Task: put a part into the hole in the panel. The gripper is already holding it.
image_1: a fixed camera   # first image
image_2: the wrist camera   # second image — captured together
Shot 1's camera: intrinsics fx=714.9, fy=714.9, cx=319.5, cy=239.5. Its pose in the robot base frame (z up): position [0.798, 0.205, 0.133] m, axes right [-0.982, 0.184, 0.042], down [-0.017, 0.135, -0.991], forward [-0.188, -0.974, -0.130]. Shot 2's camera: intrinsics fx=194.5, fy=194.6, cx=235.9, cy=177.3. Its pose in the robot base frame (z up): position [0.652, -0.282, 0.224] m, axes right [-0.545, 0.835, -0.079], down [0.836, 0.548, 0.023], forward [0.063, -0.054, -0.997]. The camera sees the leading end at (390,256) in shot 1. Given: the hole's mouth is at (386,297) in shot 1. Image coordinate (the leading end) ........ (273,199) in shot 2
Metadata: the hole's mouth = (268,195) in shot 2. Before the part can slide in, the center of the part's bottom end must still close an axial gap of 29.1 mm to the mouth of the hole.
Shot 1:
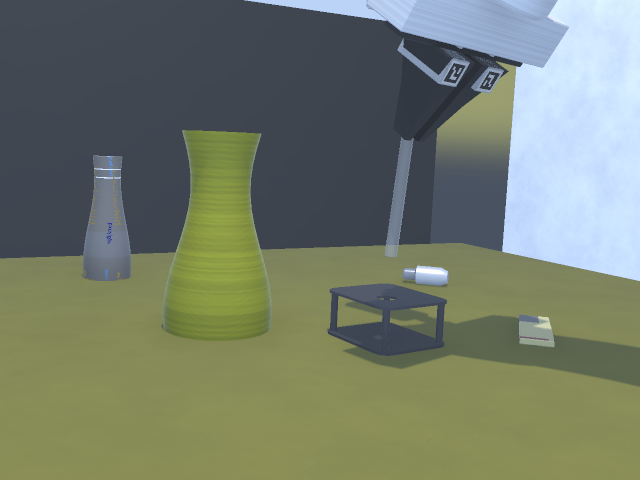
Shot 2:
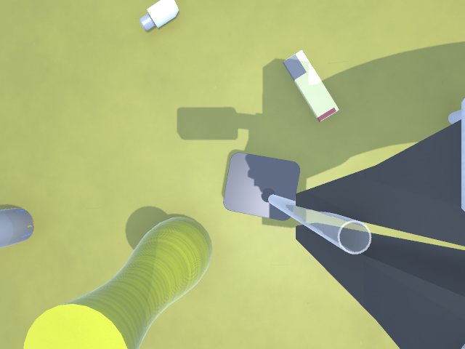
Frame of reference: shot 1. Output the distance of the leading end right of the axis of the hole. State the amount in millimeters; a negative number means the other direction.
1.0

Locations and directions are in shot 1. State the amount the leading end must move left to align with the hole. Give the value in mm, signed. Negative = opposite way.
1.0

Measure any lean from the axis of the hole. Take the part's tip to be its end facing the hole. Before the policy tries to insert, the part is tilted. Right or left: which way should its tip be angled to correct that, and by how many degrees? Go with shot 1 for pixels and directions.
Right, 5 degrees

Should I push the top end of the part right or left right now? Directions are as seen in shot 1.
Left
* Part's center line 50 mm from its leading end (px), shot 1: (401,182)
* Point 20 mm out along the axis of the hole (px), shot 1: (388,269)
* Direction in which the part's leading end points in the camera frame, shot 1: [-0.13, 0.98, 0.14]
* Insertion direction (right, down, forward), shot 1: [-0.04, 0.99, 0.13]
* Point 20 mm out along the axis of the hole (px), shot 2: (270,197)
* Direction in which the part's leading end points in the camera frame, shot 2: [0.02, 0.03, 1.00]
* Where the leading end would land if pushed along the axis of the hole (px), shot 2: (269,195)
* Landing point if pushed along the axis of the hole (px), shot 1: (388,298)

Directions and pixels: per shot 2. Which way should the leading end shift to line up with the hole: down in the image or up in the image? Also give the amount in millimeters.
Up, 0.1 mm
